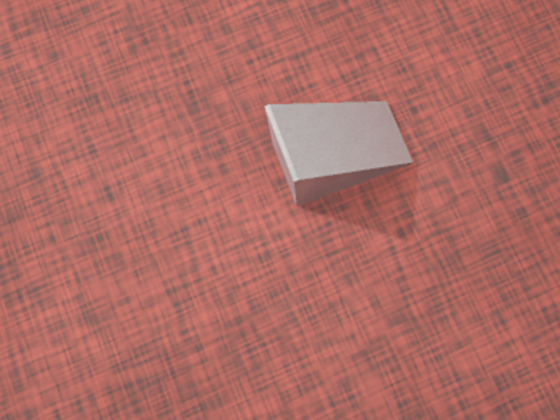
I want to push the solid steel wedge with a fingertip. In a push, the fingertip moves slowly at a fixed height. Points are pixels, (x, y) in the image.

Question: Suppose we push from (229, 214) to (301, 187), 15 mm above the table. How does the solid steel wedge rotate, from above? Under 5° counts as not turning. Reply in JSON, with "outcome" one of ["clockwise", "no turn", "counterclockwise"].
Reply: {"outcome": "counterclockwise"}
